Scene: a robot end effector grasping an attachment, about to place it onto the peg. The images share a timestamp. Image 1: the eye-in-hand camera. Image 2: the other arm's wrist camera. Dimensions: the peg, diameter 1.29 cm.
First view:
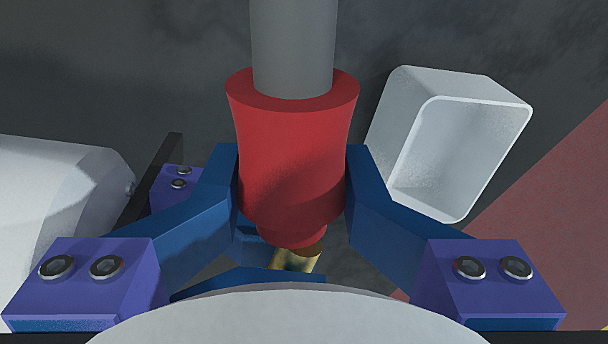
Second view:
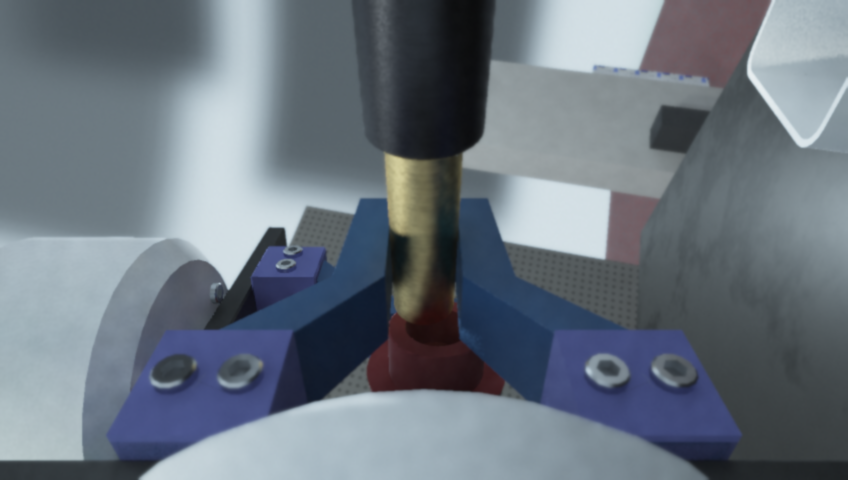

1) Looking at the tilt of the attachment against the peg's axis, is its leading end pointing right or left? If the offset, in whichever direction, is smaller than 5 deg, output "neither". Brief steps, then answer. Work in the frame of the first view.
Leading end at (291, 223)
50 mm back along its center line: (293, 53)
If it were straight, that would be at (357, 64)
The difference has a component of 61.8 px left
At about 4.49 px/mm, that's 61.8 / 4.49 = 13.8 mm
Its rear end leans asin(13.8 / 50) = 16° that way, so its leading end points right
=> Right

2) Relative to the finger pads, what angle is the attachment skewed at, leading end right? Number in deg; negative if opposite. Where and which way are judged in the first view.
0

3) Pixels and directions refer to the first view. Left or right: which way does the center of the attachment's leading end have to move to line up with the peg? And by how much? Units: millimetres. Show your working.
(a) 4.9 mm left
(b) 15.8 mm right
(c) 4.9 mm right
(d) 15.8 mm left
Leading end at (291, 223), peg at (302, 240)
Gap along the axis ≈ 3.1 mm
Pushed straight on, it lands at (288, 230)
Its miss has a component of 16.6 px left
Scale that way ≈ 3.36 px/mm
Offset = 16.6 / 3.36 = 4.9 mm
=> c

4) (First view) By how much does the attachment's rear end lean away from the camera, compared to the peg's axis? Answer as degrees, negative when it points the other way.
-5

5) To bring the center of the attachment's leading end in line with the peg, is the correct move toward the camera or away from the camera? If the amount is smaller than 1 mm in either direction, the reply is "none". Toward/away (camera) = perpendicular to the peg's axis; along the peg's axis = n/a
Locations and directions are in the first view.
Toward
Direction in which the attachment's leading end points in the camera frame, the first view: [-0.03, 0.82, 0.57]
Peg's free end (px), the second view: (424, 300)
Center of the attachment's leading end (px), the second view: (437, 326)
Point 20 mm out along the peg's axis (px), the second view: (423, 354)
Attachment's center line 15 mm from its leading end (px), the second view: (435, 380)
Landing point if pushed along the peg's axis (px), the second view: (437, 317)

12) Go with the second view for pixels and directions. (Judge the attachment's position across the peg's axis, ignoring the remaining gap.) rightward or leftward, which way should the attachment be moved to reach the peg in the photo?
leftward
